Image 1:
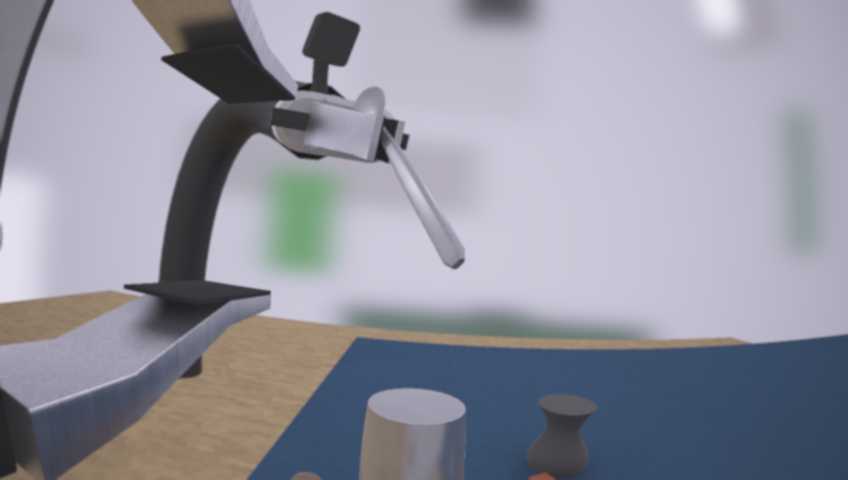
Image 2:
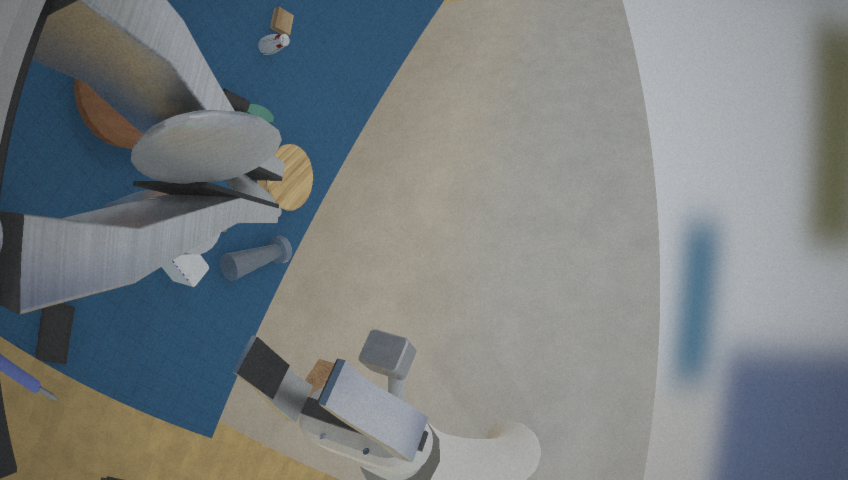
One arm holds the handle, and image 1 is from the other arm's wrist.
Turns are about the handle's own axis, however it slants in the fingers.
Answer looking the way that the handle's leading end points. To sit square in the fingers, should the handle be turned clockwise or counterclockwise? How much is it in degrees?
20° clockwise

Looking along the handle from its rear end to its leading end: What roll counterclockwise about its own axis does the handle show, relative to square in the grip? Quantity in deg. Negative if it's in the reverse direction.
20

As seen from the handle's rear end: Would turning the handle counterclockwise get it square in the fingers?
No

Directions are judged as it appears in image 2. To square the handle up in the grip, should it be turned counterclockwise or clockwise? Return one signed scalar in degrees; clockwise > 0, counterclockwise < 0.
20
